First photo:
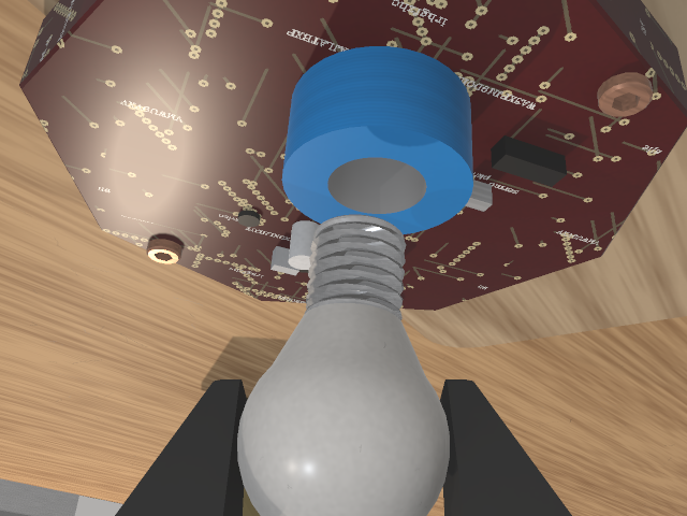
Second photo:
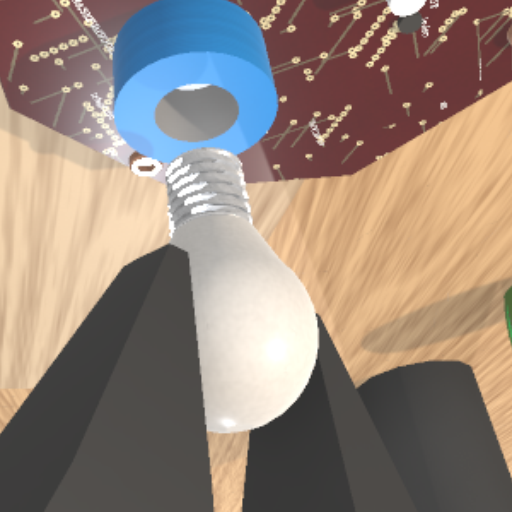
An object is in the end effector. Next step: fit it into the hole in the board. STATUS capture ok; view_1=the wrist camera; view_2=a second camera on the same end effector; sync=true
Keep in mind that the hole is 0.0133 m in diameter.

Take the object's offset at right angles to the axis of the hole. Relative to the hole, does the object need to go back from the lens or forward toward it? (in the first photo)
Back from the lens, 1.8 mm.
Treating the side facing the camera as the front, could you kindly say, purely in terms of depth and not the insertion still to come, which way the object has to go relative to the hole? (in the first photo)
Toward the back
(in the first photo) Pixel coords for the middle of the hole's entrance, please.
(376, 187)
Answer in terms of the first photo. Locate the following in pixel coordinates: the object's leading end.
(359, 237)
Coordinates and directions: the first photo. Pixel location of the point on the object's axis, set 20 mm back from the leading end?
(347, 389)
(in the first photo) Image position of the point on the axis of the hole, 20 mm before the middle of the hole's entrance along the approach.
(370, 323)
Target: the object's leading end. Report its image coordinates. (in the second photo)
(203, 170)
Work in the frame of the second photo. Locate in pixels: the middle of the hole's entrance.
(196, 114)
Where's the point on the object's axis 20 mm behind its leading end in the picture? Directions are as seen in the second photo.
(220, 290)
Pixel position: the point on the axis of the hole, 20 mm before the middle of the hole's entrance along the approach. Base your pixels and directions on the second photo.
(210, 221)
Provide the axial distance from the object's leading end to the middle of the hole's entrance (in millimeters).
9.0
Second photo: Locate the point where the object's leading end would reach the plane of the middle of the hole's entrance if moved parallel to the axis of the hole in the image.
(198, 125)
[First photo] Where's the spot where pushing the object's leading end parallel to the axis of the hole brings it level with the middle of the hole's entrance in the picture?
(362, 179)
